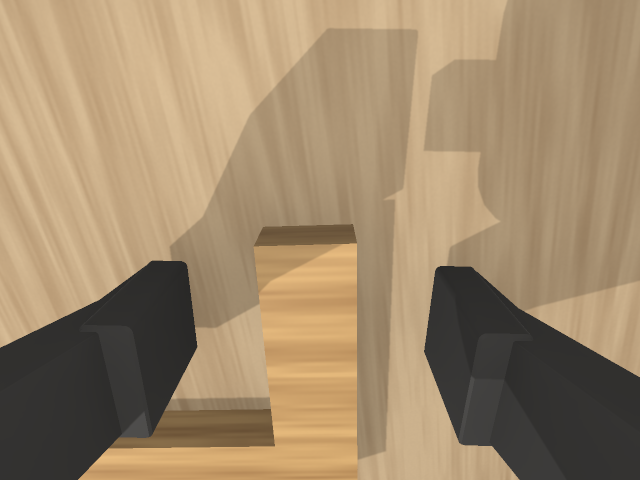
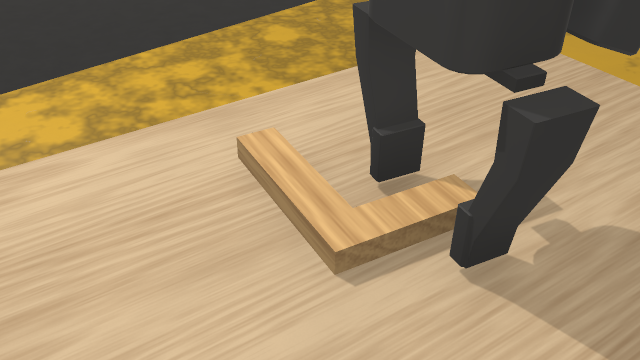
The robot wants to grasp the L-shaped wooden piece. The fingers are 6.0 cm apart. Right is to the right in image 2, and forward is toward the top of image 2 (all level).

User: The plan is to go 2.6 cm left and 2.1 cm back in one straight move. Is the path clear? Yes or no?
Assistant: No
